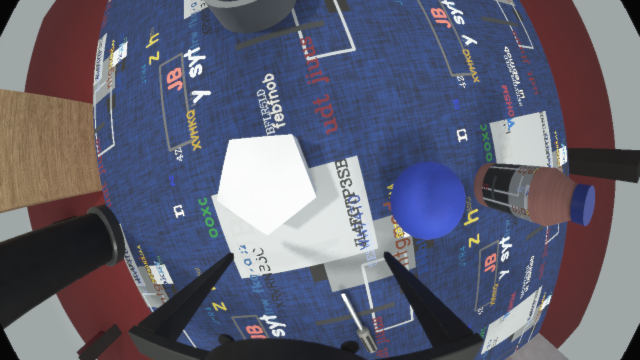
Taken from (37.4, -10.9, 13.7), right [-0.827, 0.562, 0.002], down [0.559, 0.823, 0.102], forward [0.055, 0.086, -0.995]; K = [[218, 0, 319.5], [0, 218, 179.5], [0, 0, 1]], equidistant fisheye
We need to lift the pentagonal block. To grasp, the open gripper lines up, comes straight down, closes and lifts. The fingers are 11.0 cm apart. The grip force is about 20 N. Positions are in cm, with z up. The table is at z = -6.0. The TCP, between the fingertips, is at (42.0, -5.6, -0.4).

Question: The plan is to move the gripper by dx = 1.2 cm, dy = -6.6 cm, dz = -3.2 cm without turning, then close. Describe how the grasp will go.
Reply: It's held firmly, and lifts cleanly.

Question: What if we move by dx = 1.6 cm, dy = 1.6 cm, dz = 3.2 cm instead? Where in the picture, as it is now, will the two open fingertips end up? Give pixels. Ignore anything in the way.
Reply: (217, 303) and (386, 305)

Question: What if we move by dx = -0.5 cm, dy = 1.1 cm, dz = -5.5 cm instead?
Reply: (264, 238) and (377, 236)
